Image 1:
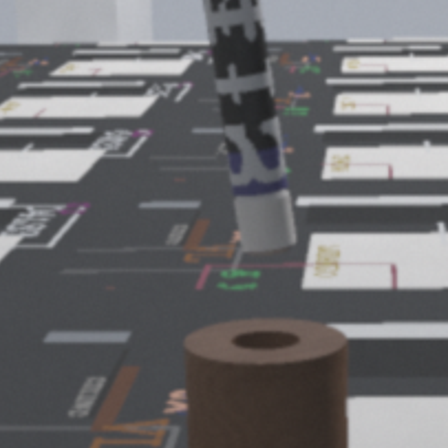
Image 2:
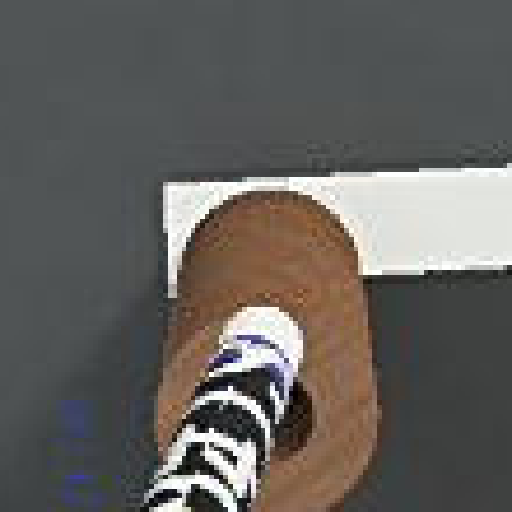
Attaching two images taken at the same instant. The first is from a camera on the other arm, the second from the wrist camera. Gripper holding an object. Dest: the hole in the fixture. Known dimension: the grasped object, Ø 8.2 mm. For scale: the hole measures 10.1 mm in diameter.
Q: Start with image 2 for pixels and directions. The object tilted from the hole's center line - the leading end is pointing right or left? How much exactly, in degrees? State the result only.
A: Right, 7°
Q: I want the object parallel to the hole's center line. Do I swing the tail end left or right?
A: Right
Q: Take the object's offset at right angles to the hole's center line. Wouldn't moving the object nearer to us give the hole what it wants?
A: No
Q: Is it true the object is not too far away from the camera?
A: Yes
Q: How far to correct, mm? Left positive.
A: -0.6 mm
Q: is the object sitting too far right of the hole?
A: no
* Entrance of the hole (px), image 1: (265, 340)
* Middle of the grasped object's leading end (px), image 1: (270, 251)
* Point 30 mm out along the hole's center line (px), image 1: (260, 133)
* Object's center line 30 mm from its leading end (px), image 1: (239, 50)
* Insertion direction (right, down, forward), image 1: [0.02, 0.96, 0.27]
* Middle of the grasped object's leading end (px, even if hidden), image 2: (262, 343)
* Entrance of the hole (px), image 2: (266, 418)
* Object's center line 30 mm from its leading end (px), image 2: (215, 460)
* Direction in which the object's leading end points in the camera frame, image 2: [0.06, -0.06, 1.00]
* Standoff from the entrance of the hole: 10.5 mm
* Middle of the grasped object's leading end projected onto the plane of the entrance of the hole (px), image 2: (263, 309)
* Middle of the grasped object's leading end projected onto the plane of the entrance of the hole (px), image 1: (271, 318)
